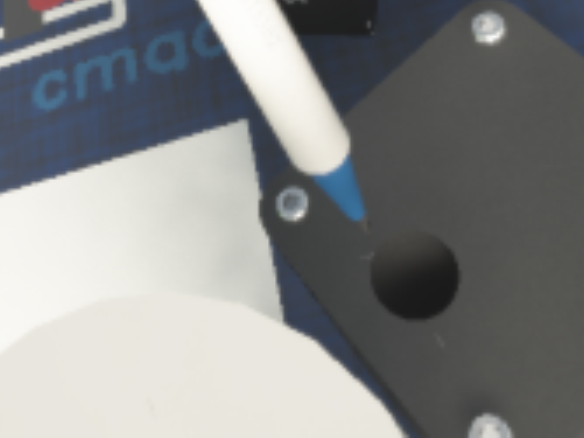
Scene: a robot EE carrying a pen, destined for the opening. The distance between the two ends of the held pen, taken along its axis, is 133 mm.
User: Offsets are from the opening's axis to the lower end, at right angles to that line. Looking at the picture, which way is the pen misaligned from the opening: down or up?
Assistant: Up
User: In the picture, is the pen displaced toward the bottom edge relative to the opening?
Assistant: No
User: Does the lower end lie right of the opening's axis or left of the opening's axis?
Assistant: left
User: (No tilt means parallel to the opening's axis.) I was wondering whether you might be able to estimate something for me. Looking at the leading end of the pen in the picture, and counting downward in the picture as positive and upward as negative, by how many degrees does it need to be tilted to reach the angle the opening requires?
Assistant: -5°
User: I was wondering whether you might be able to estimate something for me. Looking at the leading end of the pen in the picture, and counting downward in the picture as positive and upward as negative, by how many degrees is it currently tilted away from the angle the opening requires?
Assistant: +5°
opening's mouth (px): (414, 274)
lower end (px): (368, 232)
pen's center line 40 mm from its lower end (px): (255, 32)
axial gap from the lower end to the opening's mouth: 8.4 mm
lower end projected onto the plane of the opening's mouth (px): (388, 264)
